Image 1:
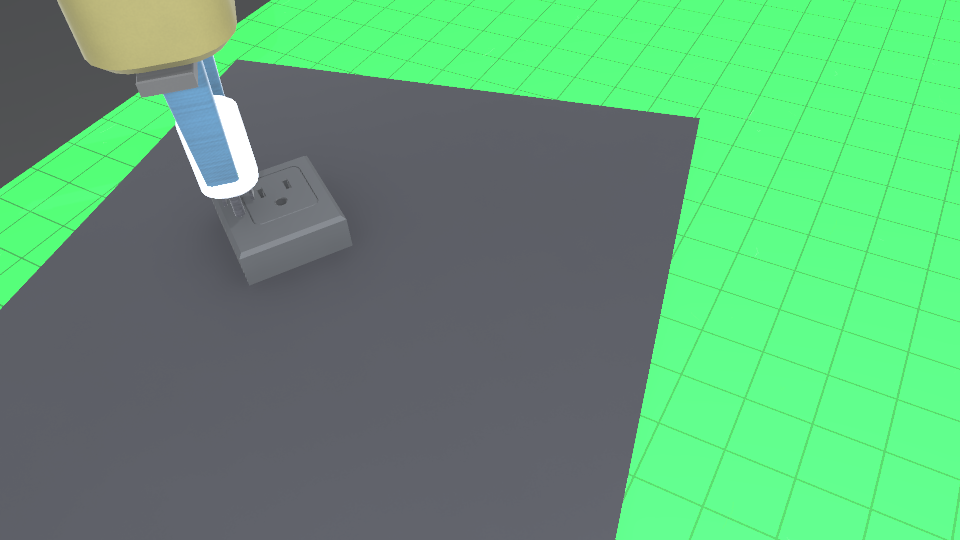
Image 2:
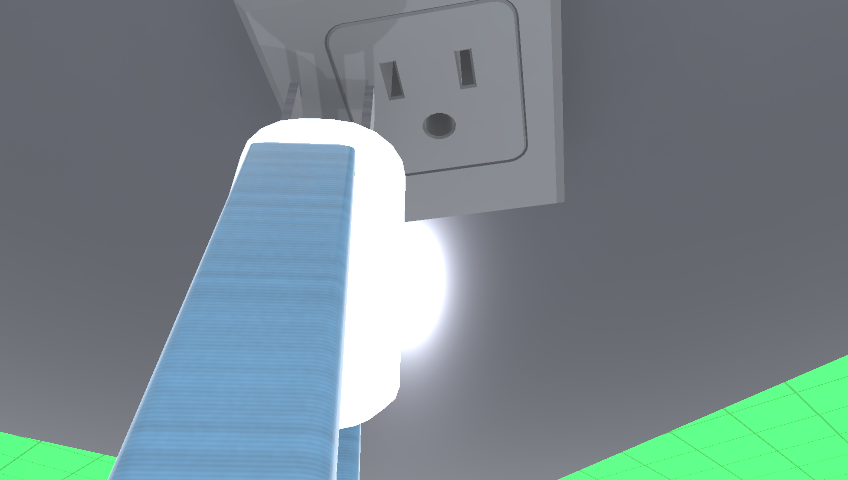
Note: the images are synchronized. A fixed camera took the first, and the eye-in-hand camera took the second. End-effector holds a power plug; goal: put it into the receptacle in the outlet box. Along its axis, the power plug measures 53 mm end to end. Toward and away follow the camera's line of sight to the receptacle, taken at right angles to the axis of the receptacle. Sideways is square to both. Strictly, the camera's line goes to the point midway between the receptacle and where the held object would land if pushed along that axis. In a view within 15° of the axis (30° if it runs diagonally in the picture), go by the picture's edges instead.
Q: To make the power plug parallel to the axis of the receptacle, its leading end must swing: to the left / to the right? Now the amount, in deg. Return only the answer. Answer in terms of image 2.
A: 0°
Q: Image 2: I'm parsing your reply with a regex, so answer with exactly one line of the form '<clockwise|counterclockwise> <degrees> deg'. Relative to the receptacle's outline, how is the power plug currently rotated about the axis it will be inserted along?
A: clockwise 13 deg
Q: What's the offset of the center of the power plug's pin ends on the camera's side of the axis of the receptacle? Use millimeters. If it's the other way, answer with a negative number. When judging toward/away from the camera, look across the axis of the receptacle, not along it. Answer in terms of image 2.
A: -6
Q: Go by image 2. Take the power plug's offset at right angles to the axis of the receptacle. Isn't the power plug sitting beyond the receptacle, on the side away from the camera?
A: Yes
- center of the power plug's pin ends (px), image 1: (239, 206)
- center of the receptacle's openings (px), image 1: (277, 194)
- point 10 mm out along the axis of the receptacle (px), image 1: (272, 177)
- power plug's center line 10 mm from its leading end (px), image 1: (233, 189)
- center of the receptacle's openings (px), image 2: (433, 99)
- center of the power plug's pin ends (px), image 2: (335, 122)
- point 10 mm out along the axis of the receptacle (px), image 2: (434, 135)
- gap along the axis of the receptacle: 1 mm
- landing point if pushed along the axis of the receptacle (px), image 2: (336, 117)
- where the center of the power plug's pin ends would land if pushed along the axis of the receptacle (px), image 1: (240, 208)
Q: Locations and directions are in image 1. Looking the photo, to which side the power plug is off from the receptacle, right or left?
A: Left
